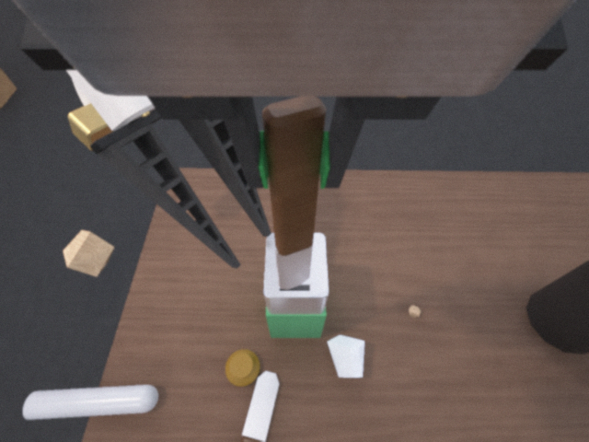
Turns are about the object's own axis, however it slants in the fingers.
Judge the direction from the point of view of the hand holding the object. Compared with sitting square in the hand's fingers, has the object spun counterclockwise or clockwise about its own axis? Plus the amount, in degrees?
counterclockwise, 22°
